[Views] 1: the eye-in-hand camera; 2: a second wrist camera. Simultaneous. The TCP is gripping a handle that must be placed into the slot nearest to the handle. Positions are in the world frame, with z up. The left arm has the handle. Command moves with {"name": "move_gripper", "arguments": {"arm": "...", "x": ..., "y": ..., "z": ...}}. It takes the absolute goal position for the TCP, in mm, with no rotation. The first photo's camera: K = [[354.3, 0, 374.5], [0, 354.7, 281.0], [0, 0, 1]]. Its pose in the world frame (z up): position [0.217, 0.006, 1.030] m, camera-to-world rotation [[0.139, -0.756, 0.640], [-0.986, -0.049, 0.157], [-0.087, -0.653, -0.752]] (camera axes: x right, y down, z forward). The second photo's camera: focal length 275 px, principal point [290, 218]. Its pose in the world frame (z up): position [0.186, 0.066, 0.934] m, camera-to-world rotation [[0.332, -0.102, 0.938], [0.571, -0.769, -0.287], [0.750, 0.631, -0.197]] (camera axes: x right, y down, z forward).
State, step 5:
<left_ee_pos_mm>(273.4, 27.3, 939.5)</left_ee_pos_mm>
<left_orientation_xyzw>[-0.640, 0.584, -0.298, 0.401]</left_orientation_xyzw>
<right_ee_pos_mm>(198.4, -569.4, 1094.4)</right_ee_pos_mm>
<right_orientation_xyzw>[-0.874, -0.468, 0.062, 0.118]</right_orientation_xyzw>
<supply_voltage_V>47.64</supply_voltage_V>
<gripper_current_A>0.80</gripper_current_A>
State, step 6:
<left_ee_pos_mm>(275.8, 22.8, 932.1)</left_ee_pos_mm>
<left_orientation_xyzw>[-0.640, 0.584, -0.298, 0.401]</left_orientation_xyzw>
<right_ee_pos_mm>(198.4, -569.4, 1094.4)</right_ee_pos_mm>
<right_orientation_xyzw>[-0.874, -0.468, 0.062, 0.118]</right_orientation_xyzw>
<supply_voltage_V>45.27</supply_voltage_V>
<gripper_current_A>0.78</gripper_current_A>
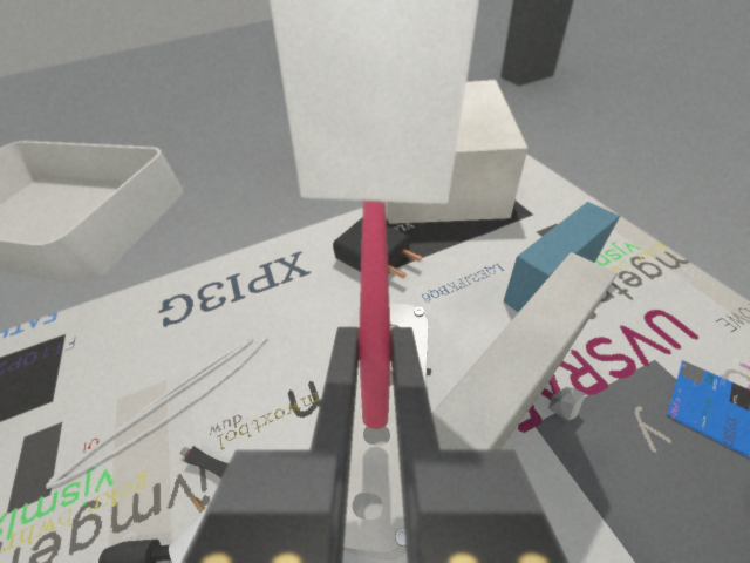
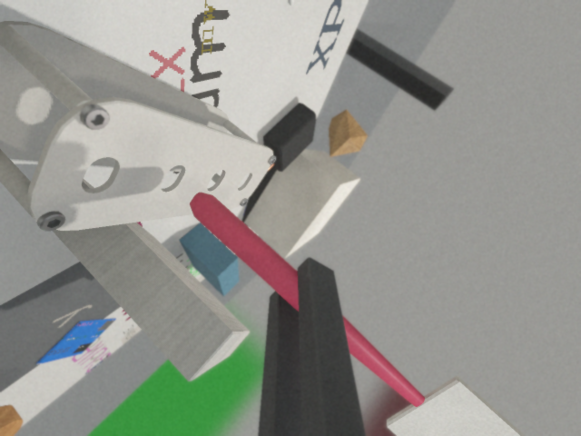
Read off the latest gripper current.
0.78 A

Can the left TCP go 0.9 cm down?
{"name": "move_gripper", "arguments": {"arm": "left", "x": 275.8, "y": 22.8, "z": 923.1}}

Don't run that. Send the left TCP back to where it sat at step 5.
{"name": "move_gripper", "arguments": {"arm": "left", "x": 273.4, "y": 27.3, "z": 939.5}}

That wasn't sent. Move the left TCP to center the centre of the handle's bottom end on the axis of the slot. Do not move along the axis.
{"name": "move_gripper", "arguments": {"arm": "left", "x": 275.2, "y": 23.1, "z": 932.1}}
